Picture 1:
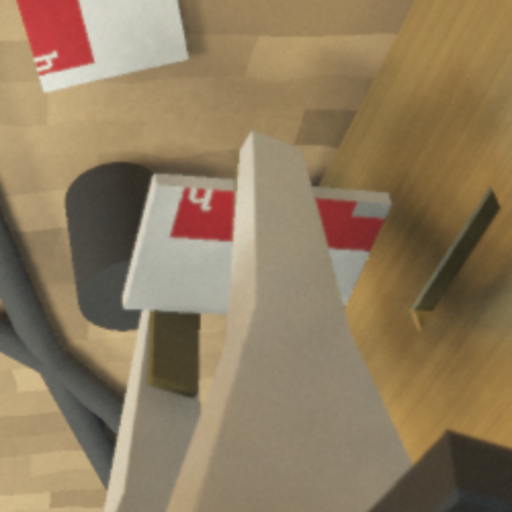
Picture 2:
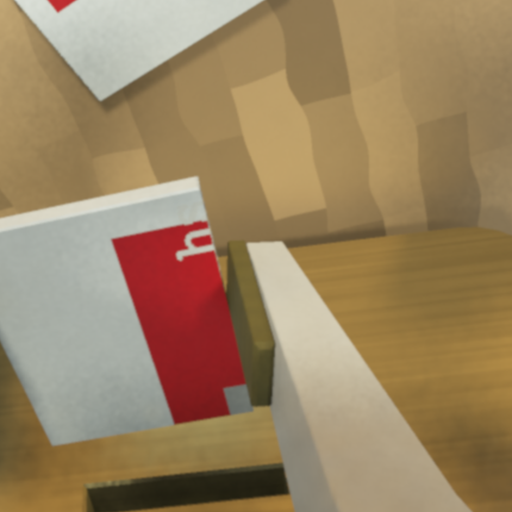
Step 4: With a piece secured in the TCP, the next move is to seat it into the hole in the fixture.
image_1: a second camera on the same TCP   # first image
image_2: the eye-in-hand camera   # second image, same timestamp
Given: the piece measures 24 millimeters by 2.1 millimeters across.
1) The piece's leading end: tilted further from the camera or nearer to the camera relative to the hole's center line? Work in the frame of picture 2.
nearer
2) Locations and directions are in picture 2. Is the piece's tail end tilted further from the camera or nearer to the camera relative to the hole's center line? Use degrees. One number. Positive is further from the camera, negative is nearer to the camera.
4
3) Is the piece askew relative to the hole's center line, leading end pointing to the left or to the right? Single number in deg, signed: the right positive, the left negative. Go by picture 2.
6
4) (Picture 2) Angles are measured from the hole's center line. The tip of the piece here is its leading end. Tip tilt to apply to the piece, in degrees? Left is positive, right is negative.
+6°
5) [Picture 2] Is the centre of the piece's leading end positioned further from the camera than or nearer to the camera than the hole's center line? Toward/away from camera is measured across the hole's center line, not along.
further
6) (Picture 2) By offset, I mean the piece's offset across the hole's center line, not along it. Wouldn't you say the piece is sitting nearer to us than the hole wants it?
No
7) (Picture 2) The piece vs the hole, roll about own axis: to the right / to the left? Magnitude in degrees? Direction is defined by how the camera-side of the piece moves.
left, 1°
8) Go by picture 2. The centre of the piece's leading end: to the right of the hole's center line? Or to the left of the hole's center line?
left
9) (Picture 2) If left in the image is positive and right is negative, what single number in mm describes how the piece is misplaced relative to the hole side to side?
+3 mm
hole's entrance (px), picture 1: [453, 261]
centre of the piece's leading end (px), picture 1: [363, 259]
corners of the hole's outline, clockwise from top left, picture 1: [489, 188], [498, 207], [418, 328], [411, 309]
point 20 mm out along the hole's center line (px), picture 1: [328, 248]
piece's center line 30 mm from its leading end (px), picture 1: [152, 245]
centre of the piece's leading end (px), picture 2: [151, 422]
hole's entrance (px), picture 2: [185, 489]
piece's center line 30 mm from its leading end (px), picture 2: [78, 224]
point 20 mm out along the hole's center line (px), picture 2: [168, 392]
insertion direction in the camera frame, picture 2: [0.14, 0.77, 0.63]
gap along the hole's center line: 13 mm
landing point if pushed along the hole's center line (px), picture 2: [164, 482]
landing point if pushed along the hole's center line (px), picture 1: [442, 267]
